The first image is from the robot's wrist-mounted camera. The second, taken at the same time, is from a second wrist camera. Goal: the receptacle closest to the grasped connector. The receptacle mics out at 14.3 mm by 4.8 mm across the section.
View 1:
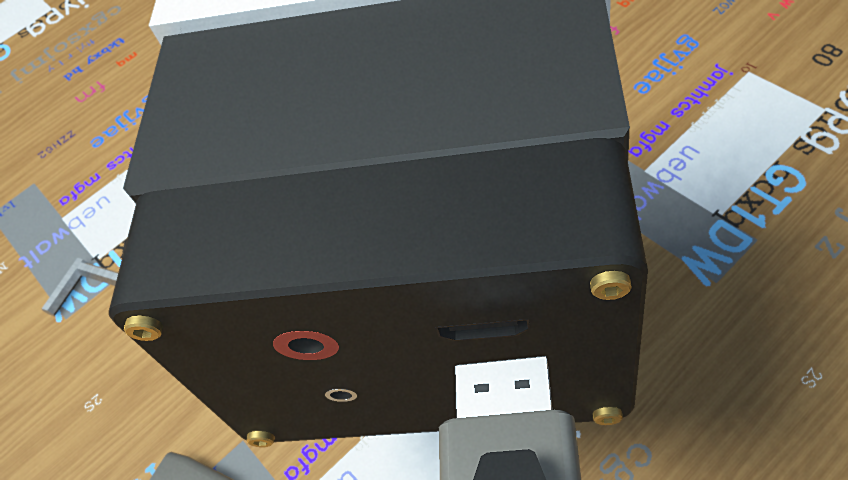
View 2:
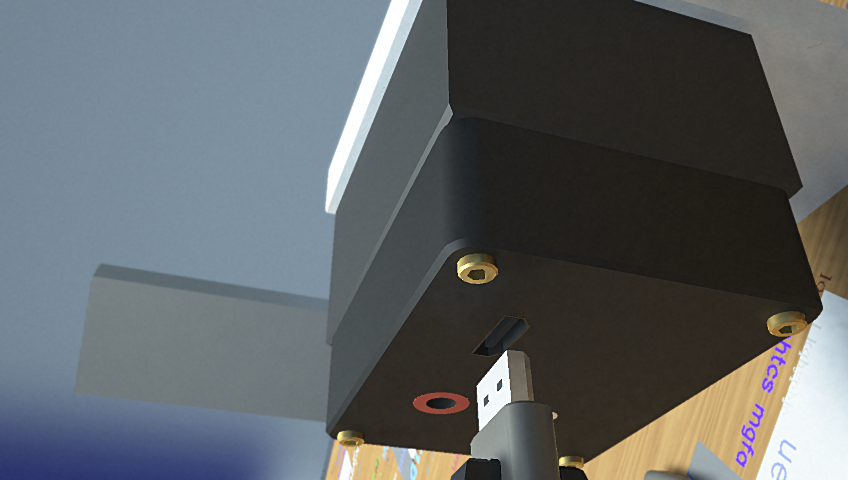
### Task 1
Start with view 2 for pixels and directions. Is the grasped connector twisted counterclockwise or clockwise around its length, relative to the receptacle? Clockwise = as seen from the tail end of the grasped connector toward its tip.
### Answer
counterclockwise

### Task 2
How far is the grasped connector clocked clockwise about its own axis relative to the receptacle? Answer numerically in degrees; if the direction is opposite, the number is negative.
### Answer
-3

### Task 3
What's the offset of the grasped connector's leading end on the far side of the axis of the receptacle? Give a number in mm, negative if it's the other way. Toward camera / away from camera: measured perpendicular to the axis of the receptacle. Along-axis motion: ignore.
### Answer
-3.1

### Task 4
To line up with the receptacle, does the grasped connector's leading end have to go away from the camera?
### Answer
yes

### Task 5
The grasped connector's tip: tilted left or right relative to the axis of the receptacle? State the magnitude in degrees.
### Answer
left, 1°
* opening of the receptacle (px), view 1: (483, 330)
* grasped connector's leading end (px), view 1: (502, 365)
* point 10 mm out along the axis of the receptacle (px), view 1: (486, 388)
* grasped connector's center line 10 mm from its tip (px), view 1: (506, 428)
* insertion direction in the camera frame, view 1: [0.00, -0.83, 0.55]
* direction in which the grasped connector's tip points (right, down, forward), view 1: [-0.01, -0.84, 0.54]
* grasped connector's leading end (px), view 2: (504, 368)
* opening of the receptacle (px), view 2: (502, 337)
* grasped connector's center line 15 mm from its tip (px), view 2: (512, 463)
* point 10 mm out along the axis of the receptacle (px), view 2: (505, 394)
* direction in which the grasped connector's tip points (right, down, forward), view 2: [-0.02, -0.84, 0.55]
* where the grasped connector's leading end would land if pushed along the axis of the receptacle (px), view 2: (501, 329)
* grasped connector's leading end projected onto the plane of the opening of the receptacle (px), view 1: (500, 325)
